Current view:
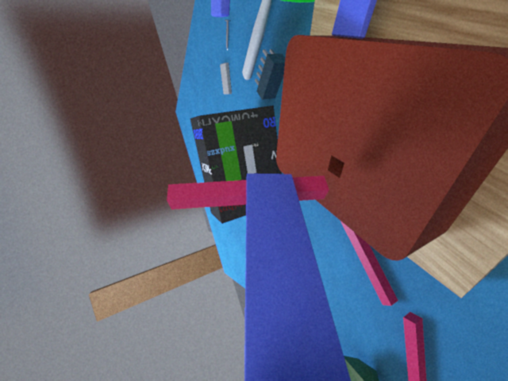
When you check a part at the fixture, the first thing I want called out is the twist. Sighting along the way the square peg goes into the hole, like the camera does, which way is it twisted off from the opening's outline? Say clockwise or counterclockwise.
clockwise
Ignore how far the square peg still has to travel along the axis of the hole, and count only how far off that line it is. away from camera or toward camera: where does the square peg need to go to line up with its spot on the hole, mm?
away from camera, 2.7 mm
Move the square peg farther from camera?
Yes
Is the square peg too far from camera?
No
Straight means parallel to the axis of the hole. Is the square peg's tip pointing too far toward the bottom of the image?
Yes
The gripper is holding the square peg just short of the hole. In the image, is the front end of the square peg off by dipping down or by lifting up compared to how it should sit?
down
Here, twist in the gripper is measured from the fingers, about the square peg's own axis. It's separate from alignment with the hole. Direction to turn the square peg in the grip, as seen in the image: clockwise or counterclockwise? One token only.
counterclockwise
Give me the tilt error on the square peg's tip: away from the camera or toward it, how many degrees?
Toward the camera, 17°
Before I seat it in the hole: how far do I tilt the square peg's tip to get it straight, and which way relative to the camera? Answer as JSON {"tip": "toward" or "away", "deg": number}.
{"tip": "away", "deg": 17}
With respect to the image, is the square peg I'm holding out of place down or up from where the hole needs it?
down
